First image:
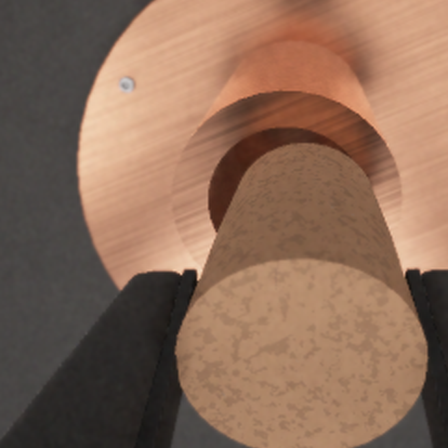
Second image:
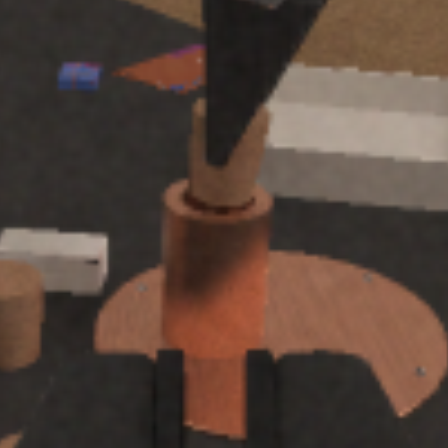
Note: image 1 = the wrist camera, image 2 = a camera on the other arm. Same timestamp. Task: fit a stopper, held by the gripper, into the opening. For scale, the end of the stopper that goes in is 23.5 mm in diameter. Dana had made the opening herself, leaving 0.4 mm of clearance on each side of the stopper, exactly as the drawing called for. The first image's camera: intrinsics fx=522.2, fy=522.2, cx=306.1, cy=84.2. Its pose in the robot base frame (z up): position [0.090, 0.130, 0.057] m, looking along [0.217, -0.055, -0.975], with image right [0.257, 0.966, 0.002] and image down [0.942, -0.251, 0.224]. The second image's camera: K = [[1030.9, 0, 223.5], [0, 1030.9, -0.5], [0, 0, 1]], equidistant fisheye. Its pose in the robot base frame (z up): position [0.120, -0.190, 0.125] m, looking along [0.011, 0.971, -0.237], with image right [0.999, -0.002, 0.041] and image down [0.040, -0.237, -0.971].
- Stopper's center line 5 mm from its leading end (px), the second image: (222, 178)
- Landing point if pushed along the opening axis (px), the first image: (305, 202)
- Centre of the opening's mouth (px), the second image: (218, 198)
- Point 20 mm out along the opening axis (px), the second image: (220, 141)
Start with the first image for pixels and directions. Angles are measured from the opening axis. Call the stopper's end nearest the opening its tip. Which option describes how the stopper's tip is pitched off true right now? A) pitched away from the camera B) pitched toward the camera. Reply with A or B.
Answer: B
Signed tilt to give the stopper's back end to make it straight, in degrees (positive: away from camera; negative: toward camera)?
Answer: -6°
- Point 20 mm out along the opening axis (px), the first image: (280, 279)
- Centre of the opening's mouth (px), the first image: (286, 202)
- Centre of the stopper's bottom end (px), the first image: (305, 206)
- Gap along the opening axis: 1.2 mm
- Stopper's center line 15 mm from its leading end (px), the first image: (303, 271)
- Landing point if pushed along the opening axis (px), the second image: (220, 194)
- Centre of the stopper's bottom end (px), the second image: (220, 191)
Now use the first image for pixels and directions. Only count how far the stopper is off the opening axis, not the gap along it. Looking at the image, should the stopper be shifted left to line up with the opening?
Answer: Yes
